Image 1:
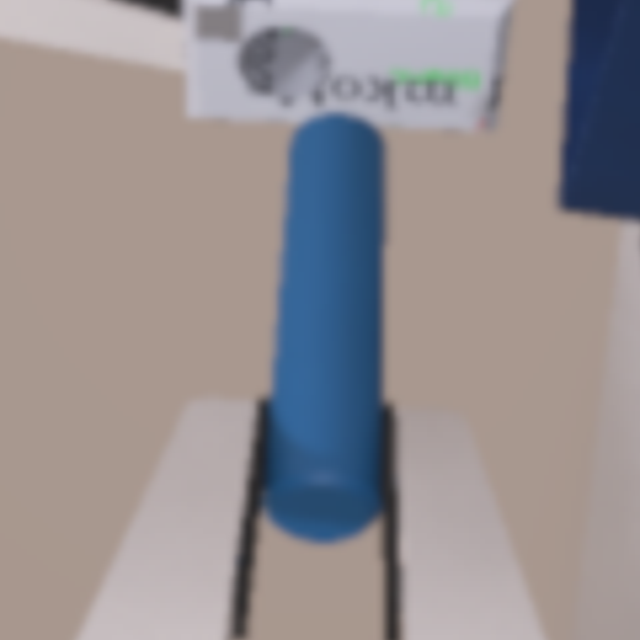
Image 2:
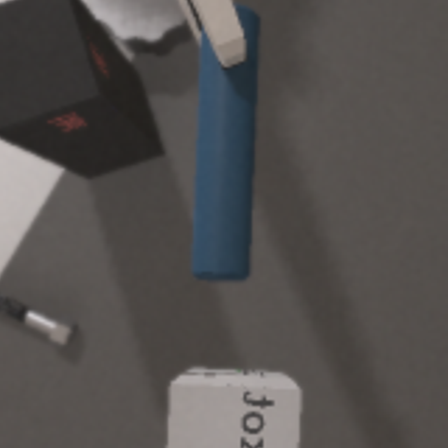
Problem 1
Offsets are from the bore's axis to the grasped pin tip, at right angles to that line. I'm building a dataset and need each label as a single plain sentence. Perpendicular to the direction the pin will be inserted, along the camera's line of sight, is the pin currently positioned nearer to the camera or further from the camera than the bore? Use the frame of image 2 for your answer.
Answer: It is positioned further from the camera.
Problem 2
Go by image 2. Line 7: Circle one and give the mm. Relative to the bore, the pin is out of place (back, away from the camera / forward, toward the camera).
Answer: Back, away from the camera, 5.8 mm
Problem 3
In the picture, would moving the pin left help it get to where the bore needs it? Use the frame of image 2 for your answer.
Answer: No
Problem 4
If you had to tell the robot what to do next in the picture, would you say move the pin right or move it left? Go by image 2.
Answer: I'd say move it right.
